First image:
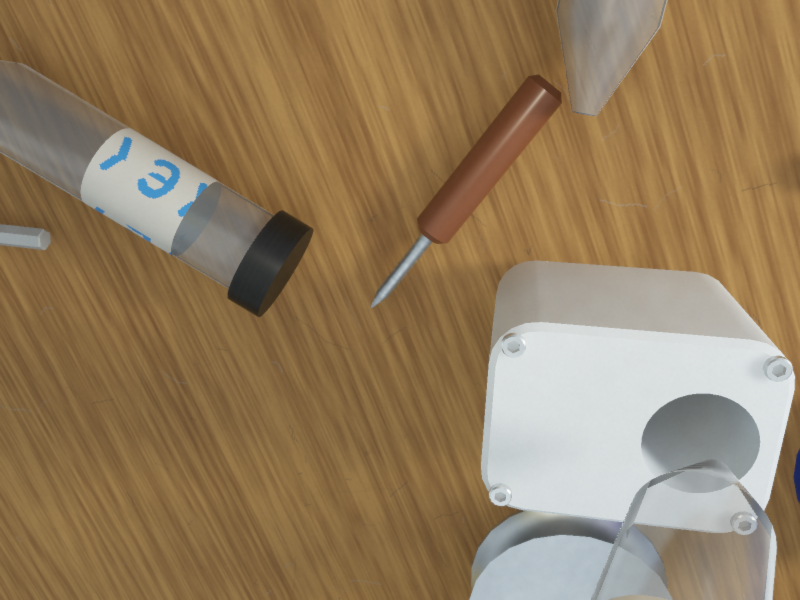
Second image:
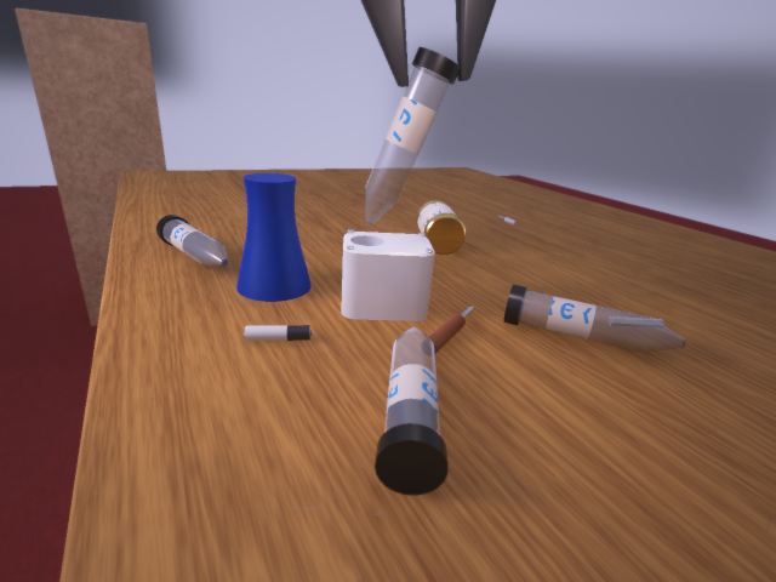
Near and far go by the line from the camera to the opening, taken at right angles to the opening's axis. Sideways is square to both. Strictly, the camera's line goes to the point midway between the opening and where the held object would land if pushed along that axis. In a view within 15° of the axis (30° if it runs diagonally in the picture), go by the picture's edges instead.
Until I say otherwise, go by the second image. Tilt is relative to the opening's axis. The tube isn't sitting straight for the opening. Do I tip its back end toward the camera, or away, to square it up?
Toward
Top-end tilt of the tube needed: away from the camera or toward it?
The top end needs tilting 1.8° toward the camera.
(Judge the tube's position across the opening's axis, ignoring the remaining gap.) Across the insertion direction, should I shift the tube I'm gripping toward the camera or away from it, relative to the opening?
I should shift it away from the camera.
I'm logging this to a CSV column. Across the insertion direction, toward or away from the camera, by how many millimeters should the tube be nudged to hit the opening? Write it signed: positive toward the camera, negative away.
-1.5
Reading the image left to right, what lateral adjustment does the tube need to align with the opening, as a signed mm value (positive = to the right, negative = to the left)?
-0.6 mm
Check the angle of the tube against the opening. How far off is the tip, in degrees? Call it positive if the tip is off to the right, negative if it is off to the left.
-19.9°
